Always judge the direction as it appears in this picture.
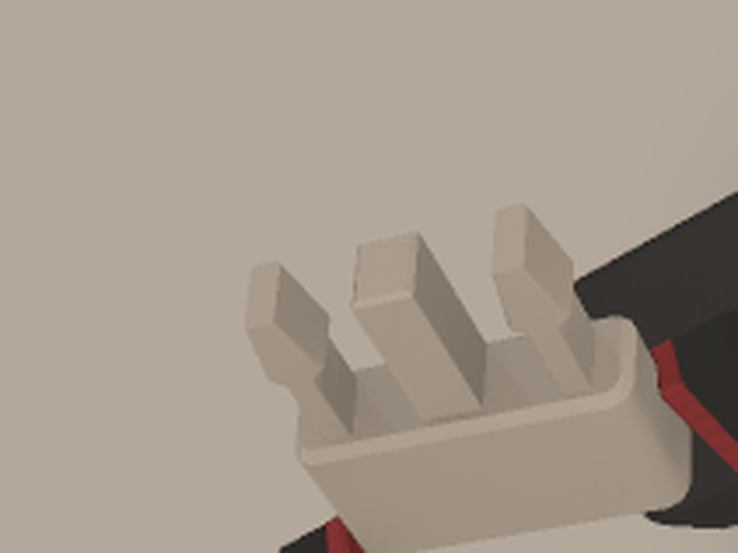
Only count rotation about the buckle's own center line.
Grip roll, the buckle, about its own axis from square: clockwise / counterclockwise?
Clockwise
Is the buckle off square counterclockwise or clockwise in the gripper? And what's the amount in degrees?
12° clockwise
